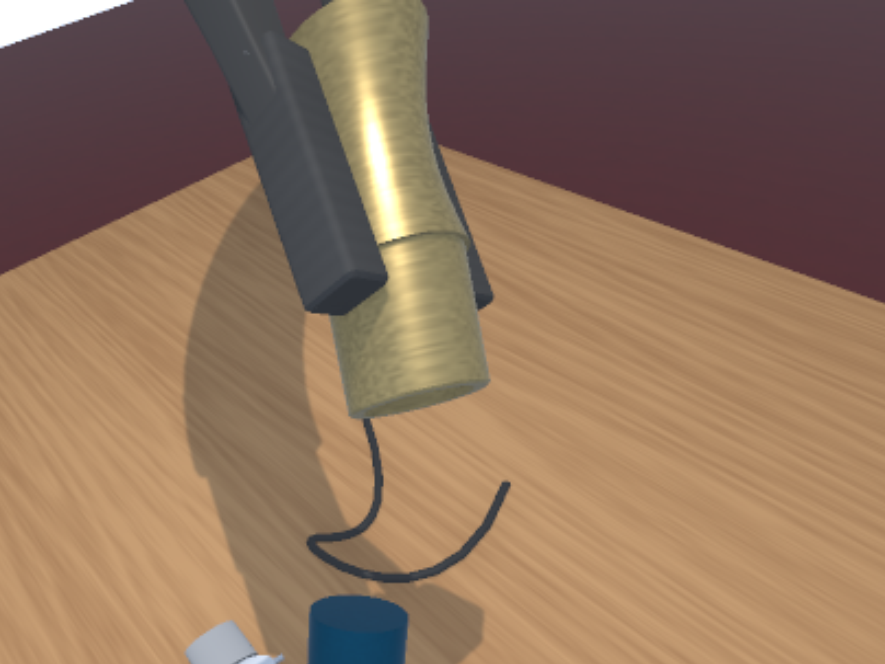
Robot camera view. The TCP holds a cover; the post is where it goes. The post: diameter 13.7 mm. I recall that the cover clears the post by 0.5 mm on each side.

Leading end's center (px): [417, 401]
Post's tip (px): [358, 612]
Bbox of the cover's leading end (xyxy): [349, 381, 490, 419]
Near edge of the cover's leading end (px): [417, 392]
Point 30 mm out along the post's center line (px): [373, 390]
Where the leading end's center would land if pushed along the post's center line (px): [400, 601]

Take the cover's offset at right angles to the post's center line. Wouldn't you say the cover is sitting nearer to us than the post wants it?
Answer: No

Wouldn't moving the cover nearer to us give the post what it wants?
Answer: Yes

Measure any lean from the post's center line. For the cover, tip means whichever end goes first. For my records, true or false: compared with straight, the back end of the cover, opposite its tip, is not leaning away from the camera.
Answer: False

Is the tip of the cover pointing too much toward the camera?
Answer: Yes

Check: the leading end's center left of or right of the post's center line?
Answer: Right

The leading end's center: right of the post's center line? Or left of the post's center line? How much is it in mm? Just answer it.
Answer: Right, 5.7 mm
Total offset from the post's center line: 8.3 mm
